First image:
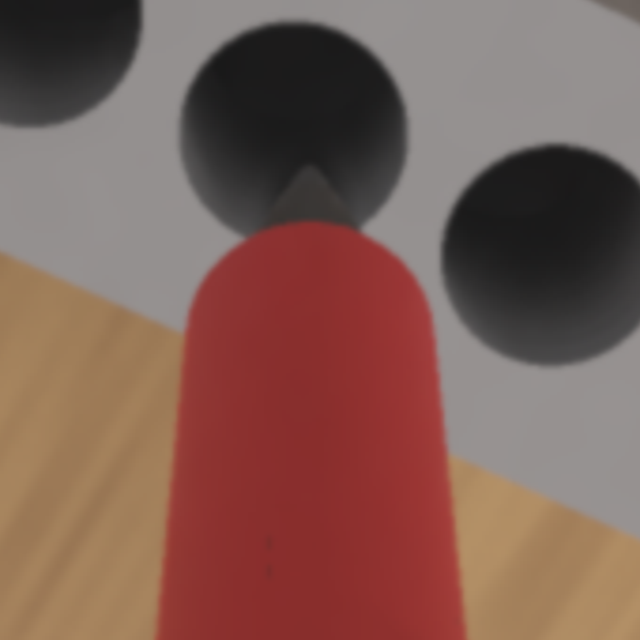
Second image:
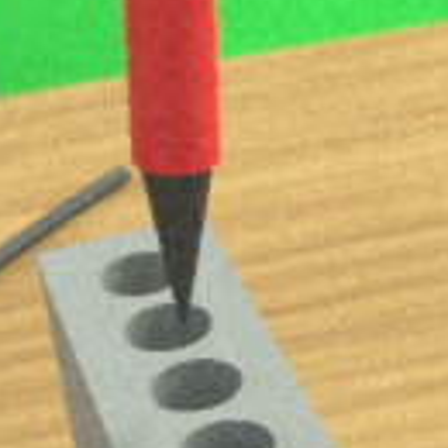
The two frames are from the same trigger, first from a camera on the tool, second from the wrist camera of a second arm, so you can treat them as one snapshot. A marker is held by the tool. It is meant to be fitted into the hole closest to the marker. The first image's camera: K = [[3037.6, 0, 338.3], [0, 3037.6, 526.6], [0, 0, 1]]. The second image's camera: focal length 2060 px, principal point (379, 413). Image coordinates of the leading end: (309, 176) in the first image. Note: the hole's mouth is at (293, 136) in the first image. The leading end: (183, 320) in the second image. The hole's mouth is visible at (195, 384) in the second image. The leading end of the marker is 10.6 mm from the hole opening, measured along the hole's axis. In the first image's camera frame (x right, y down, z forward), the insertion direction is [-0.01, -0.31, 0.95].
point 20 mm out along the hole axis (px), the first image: (291, 205)
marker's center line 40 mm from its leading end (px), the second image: (171, 53)
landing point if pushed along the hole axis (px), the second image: (193, 381)
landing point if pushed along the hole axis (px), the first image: (309, 141)
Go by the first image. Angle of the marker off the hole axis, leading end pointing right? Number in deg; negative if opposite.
0
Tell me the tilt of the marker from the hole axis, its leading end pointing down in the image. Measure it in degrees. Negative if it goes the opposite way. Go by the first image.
-7
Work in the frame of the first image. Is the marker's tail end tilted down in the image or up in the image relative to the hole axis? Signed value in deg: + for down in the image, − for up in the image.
7
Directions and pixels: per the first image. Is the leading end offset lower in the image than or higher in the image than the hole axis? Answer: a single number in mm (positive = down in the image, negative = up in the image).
0
